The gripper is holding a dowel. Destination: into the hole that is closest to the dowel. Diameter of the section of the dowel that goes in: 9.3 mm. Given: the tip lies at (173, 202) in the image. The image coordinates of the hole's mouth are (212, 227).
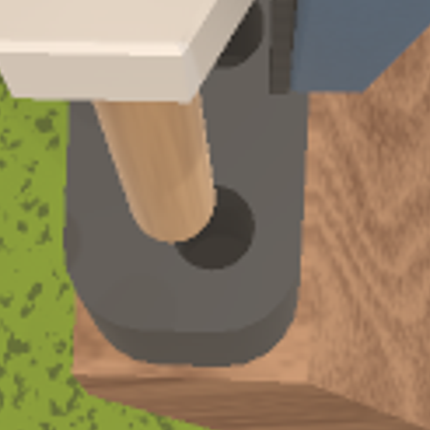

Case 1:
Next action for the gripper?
Shift the dowel 4.0 mm right and 3.2 mm away from the camera. Then guide it straight in.
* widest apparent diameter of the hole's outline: 85 px
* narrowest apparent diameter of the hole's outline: 82 px
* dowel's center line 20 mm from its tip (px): (156, 135)
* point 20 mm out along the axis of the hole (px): (203, 174)
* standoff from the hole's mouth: 22.9 mm
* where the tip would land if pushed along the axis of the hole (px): (187, 259)
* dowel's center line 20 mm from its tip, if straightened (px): (156, 135)
